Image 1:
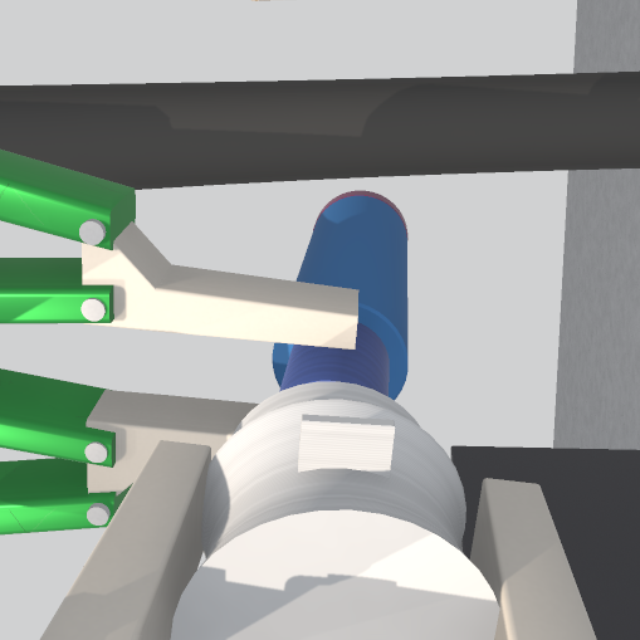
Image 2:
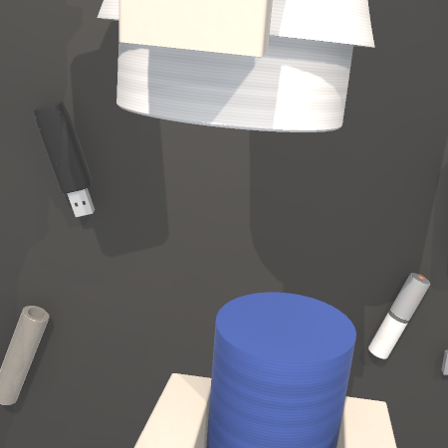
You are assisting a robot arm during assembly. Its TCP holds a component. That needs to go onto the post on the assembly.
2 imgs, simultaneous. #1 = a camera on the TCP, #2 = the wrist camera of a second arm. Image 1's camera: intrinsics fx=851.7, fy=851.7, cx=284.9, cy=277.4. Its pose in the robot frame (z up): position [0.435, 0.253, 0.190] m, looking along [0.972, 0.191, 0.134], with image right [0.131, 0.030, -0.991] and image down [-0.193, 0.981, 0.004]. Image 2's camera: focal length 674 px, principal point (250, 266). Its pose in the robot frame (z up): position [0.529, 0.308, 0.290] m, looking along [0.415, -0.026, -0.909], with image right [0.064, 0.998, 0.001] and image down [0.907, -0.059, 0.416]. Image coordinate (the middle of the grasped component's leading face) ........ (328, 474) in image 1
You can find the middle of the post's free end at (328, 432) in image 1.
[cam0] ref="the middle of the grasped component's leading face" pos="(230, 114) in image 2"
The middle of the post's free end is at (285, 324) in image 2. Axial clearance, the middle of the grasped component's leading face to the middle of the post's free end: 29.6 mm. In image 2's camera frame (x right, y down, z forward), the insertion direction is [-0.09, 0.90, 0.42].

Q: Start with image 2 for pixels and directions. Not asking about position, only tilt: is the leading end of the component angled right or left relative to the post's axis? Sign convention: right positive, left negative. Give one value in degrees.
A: 0

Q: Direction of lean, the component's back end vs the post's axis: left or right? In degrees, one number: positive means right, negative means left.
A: 0

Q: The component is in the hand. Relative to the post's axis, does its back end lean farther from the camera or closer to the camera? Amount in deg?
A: 6 degrees farther

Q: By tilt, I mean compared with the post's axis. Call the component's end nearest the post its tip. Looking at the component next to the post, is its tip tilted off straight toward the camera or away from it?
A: Its tip is tilted off toward the camera.

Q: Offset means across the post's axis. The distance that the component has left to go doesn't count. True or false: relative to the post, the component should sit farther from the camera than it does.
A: False

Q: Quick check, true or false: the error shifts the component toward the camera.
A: False
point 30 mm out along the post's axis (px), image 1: (310, 537)
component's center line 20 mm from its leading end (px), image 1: (333, 569)
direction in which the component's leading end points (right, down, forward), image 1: [0.02, -0.35, 0.94]
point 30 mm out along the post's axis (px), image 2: (311, 123)
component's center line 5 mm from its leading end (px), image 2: (233, 75)
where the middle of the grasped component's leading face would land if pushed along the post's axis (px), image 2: (215, 310)
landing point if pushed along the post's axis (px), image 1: (342, 379)

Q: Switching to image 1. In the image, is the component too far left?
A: No

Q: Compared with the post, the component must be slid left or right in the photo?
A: Left
